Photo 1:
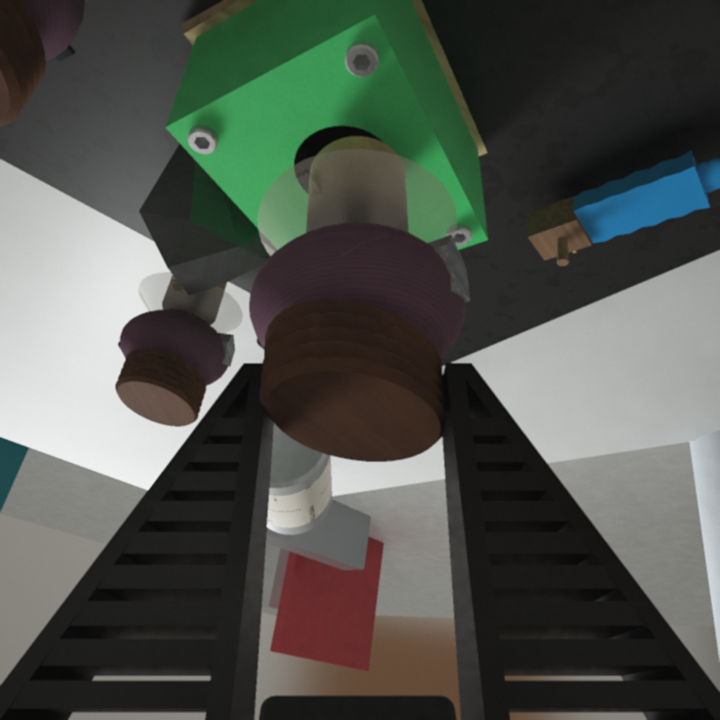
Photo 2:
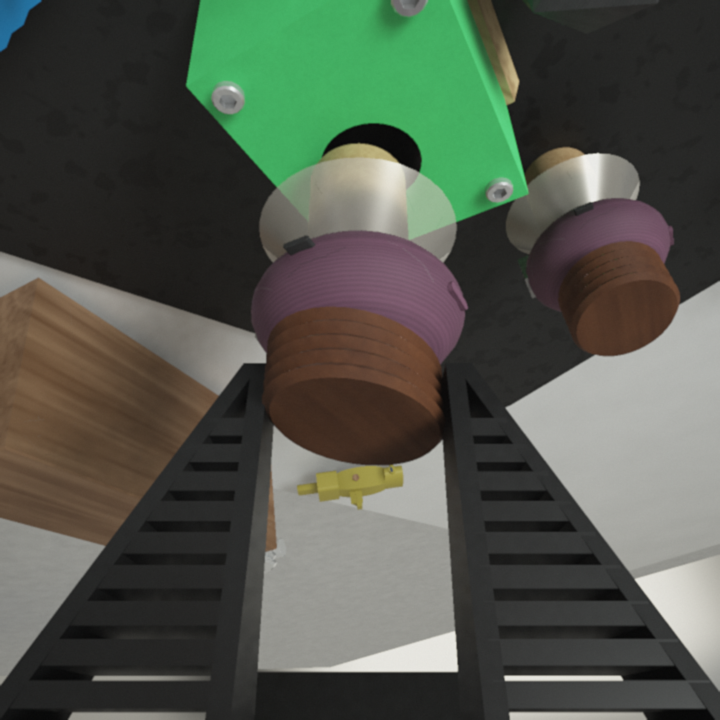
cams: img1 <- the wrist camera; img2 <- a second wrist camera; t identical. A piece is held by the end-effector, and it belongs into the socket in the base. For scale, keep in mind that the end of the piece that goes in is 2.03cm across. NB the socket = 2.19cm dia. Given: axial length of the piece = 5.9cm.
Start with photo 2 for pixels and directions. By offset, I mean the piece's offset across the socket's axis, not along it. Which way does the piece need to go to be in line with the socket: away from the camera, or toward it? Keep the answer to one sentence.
It needs to go toward the camera.
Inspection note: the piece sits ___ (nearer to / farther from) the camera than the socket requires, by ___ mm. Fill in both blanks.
Farther from, 1 mm
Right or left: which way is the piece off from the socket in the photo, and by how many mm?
Left, 3 mm
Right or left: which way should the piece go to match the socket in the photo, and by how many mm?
Right, 3 mm
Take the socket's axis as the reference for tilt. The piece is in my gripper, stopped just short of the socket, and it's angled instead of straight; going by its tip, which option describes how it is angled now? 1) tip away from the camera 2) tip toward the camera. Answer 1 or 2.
1
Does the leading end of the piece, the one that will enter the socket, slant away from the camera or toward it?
away
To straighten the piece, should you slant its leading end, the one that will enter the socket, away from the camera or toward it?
toward
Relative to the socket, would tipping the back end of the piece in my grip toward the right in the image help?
Yes
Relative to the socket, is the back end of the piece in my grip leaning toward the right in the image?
No
